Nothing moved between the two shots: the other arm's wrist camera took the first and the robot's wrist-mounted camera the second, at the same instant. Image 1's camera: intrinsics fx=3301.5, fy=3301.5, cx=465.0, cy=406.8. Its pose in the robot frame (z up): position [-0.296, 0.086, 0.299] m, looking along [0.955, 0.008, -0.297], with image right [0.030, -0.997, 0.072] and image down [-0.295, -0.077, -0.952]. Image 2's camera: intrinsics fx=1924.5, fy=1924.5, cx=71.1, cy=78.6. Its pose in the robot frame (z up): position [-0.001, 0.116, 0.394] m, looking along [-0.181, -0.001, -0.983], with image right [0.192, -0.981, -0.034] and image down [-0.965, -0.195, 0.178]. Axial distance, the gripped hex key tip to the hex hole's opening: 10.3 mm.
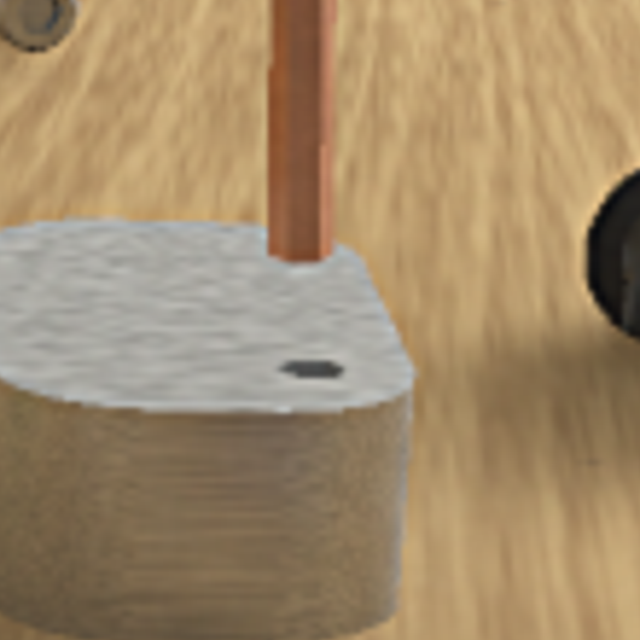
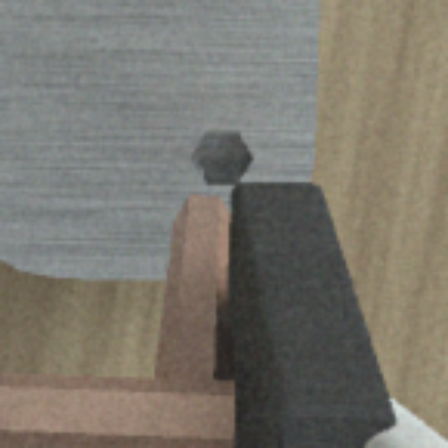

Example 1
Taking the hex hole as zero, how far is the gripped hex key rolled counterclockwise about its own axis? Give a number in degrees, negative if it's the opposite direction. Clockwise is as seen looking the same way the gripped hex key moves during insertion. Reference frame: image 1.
0

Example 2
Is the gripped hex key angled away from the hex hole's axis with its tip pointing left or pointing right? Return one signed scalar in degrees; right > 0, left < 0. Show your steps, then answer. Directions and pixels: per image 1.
Tip at [300, 257]
10 mm back along its center line: [301, 135]
If it were straight, that would be at [308, 135]
The difference has a component of 6.3 px left
At about 12.67 px/mm, that's 6.3 / 12.67 = 0.5 mm
Its rear end leans asin(0.5 / 10) = 3° that way, so its tip points right
Answer: 3

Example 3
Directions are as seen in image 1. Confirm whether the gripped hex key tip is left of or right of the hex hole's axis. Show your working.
Tip at [300, 257], hex hole at [312, 369]
Gap along the axis ≈ 10.3 mm
Pushed straight in, it lands at [293, 380]
Its miss has a component of 18.1 px left
Scale that way ≈ 12.3 px/mm
Offset = 18.1 / 12.3 = 1.5 mm
Answer: Left

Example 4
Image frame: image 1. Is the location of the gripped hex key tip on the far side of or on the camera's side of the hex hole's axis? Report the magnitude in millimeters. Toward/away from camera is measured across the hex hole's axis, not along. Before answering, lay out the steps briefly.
Image 1: tip at [300, 257], hex hole at [312, 369]
Image 2: tip at [204, 220], hex hole at [221, 158]
Let g be the gap along the axis, d the offset away from image 1's camera, and s the offset to the right in image 1
s ≈ -1.5 mm
In image 1 it looks 8.8 mm out along the axis: 0.96 g + 0.29 d = 8.8
In image 2 it looks 5.0 mm out along the axis: 0.22 g - 0.92 d + 0.32 s = 5.0
Solving: g = 10.2 mm, d = -3.5 mm
Answer: Camera's side, 3.5 mm
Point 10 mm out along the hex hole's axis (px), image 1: [319, 251]
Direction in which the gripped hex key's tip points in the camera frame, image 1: [-0.02, 0.95, 0.30]
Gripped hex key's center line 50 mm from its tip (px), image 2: [191, 420]
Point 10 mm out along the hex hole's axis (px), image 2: [226, 183]
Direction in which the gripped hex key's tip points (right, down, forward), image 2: [0.08, -0.17, 0.98]
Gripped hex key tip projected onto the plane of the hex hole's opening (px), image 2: [200, 192]
